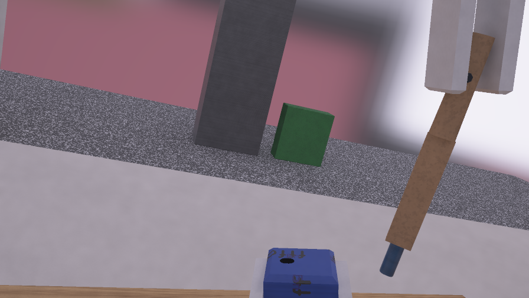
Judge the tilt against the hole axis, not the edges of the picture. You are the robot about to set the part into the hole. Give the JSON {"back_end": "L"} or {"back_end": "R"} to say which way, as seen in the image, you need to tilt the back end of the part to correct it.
{"back_end": "L"}
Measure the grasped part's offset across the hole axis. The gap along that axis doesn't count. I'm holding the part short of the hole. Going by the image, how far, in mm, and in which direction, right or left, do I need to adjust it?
34.0 mm, left
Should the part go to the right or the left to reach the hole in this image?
The left
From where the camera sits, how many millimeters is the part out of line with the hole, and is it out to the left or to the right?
34.0 mm, to the right
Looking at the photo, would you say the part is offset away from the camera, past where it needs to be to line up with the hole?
No
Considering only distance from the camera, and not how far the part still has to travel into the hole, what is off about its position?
It is too close to the camera
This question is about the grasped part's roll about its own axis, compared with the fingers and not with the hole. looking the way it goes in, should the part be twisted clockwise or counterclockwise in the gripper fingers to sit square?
counterclockwise
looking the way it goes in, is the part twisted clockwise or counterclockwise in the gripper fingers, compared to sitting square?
clockwise
